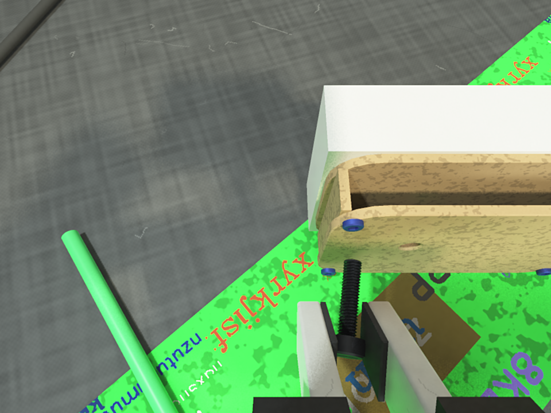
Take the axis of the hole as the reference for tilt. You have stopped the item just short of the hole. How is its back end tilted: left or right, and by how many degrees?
Left, 9°

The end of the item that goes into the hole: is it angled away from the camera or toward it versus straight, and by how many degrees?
Away from the camera, 5°

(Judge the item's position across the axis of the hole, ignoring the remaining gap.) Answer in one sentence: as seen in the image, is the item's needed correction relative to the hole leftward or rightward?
Its needed correction is rightward.

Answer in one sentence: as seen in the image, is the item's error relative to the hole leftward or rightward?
Its error is leftward.

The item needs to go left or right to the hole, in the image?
Right

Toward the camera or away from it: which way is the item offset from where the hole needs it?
Toward
